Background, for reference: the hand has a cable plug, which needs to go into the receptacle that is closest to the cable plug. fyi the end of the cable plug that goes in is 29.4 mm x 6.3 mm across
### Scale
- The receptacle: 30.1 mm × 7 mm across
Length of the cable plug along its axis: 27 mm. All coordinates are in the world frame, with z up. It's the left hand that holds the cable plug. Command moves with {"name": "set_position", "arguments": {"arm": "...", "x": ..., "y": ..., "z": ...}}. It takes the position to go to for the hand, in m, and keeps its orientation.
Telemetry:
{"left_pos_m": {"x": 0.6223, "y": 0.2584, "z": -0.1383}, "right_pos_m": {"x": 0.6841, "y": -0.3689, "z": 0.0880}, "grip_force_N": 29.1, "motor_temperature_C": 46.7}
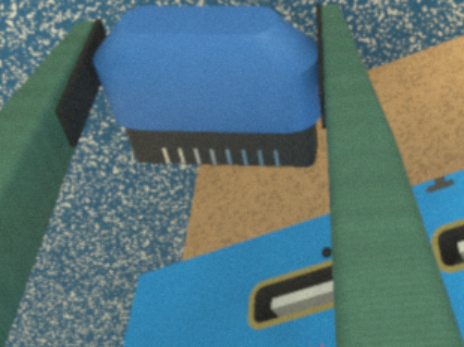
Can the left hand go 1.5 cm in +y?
{"name": "set_position", "arguments": {"arm": "left", "x": 0.6223, "y": 0.2734, "z": -0.1383}}
